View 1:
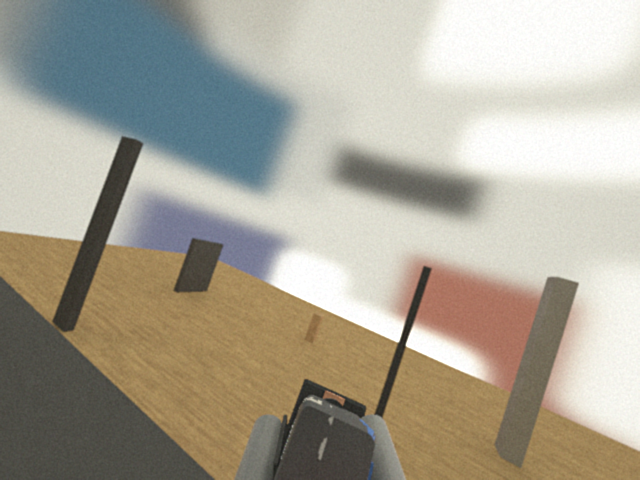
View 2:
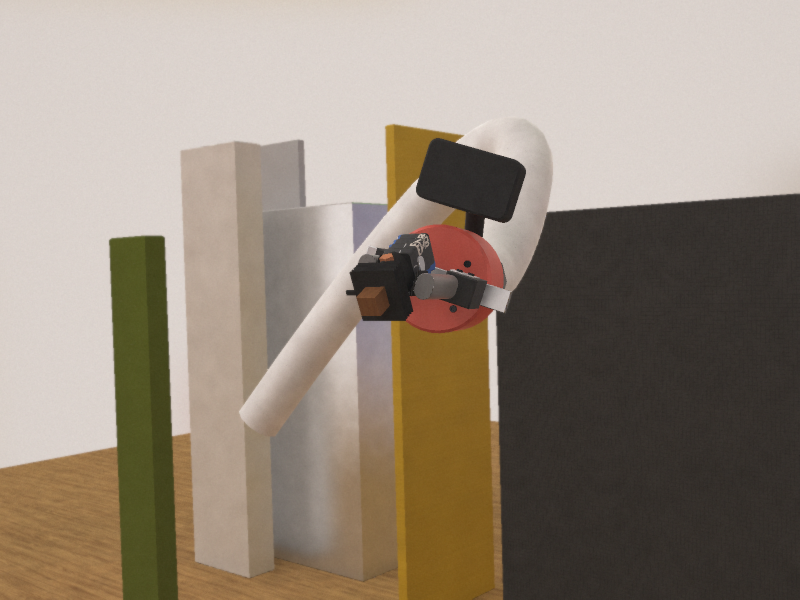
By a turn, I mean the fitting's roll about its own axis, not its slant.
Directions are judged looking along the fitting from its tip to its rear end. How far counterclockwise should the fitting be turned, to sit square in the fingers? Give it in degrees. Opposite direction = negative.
-21.3
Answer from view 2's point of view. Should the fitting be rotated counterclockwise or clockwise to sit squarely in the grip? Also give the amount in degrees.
Clockwise, 21.3 degrees
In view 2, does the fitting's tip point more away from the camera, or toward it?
Toward
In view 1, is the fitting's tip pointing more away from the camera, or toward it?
Away
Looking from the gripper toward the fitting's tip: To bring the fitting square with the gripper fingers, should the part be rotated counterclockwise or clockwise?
Counterclockwise
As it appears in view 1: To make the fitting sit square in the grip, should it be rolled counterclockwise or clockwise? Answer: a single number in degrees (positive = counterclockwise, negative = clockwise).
21.3
